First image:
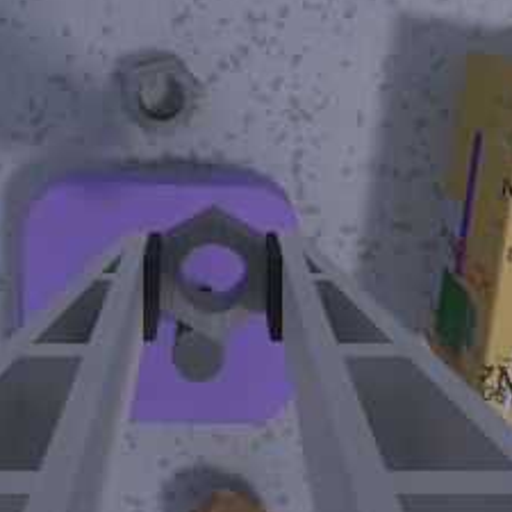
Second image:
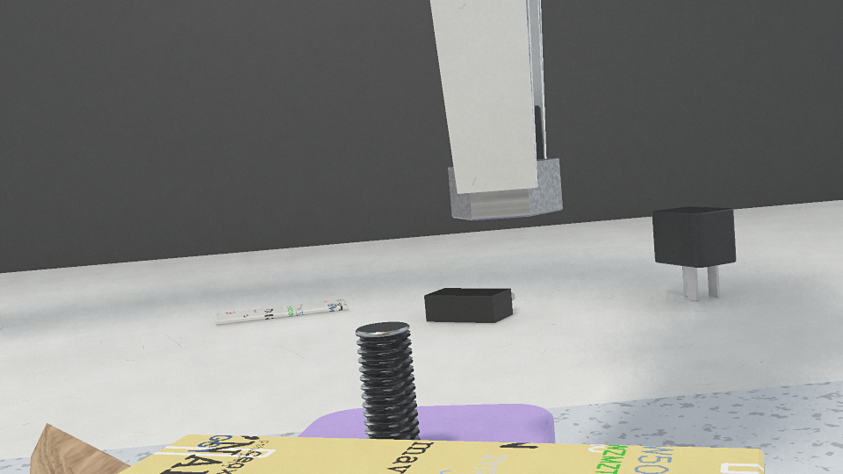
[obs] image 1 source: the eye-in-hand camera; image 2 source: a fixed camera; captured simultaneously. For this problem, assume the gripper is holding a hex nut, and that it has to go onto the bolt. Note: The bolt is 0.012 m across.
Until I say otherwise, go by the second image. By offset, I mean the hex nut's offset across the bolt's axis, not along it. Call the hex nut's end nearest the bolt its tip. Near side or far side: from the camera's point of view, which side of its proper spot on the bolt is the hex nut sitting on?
Near side
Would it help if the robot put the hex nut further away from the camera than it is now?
Yes
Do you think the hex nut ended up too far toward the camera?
Yes
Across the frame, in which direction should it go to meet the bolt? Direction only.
left
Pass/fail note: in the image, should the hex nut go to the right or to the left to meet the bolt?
To the left
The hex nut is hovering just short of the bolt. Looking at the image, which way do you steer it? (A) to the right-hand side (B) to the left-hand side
B
